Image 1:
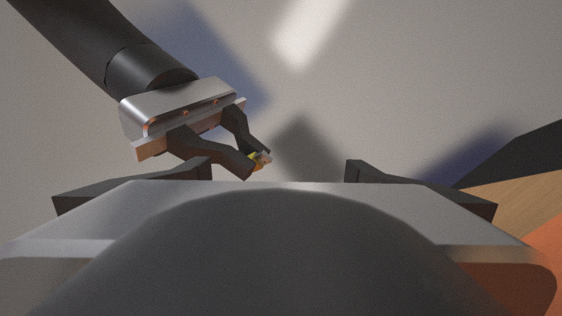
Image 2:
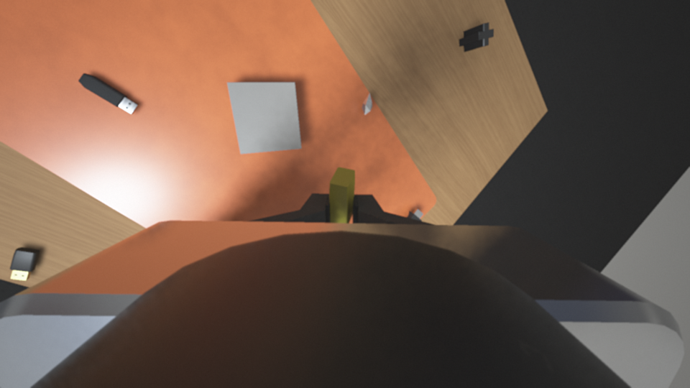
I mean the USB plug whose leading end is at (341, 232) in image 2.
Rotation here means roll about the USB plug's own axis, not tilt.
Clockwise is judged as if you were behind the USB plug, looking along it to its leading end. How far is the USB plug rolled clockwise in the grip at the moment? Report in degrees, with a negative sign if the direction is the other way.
17
